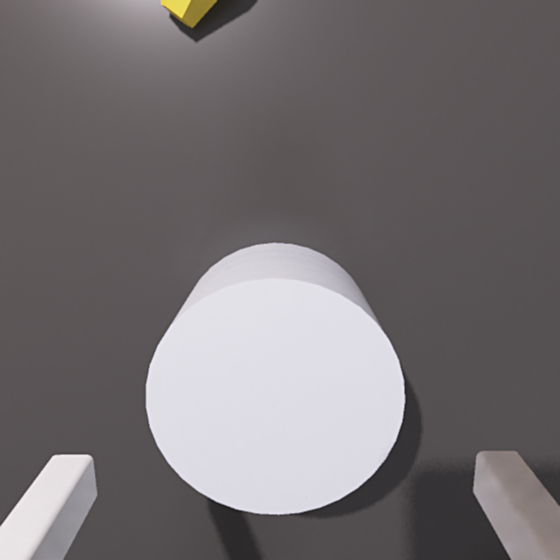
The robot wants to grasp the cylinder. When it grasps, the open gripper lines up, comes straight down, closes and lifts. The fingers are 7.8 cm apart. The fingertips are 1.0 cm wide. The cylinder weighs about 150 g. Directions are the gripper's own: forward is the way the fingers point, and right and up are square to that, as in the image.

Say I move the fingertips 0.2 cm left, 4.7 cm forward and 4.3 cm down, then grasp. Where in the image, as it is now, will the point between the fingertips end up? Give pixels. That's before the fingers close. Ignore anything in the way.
[277, 500]

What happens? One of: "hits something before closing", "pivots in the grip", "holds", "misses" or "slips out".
misses

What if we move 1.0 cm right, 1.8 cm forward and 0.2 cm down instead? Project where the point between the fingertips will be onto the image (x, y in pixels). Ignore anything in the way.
[324, 433]
